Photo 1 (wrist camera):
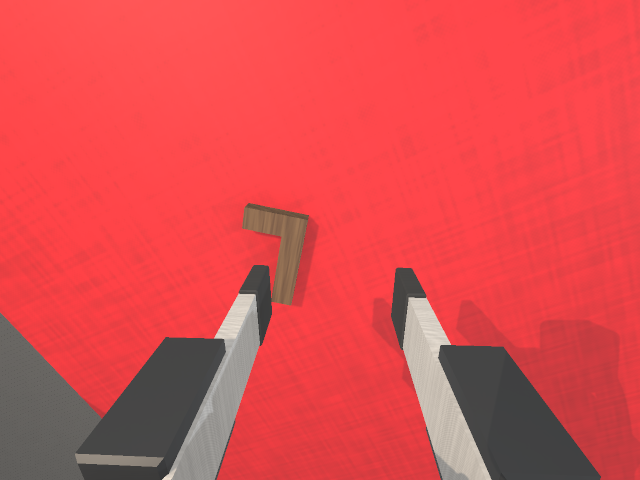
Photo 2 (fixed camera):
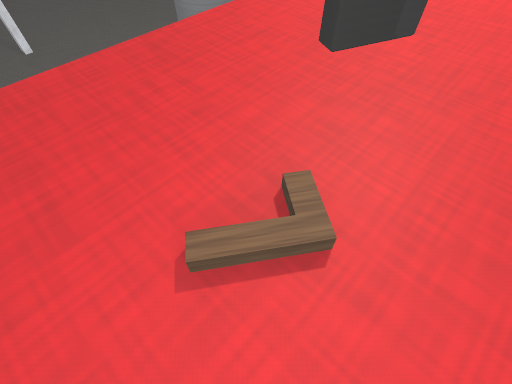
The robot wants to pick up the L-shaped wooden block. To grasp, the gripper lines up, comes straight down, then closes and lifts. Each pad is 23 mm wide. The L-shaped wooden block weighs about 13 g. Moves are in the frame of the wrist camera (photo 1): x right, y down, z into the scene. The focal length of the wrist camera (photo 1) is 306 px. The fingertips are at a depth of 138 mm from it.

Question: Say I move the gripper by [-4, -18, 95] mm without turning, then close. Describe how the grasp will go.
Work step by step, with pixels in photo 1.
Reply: Open fingertips: [285, 246] and [357, 247]
Their height above the table: 7 mm
Way in: a finger hits the L-shaped wooden block at [283, 233].
Answer: A finger hits the L-shaped wooden block on the way in.

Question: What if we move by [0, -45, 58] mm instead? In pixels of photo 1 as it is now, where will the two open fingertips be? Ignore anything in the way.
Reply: [285, 205] and [371, 206]

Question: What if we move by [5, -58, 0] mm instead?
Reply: [281, 162] and [404, 163]
